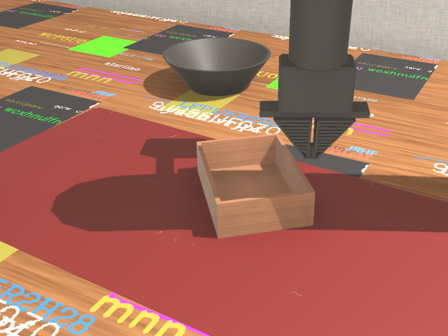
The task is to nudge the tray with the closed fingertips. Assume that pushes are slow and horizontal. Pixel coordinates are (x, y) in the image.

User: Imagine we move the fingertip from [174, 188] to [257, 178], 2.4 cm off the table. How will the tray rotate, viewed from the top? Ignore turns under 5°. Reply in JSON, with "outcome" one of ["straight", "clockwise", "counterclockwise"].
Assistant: {"outcome": "counterclockwise"}
